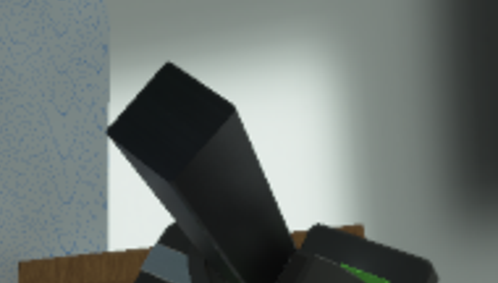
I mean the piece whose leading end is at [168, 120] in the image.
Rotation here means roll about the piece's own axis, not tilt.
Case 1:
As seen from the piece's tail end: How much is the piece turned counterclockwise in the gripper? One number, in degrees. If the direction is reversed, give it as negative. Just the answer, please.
+15
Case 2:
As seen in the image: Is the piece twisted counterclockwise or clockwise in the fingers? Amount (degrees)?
clockwise, 15 degrees
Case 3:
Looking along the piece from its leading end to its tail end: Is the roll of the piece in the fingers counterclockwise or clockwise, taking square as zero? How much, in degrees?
clockwise, 15 degrees
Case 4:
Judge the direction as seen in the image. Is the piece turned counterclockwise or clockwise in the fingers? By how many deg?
clockwise, 15 degrees
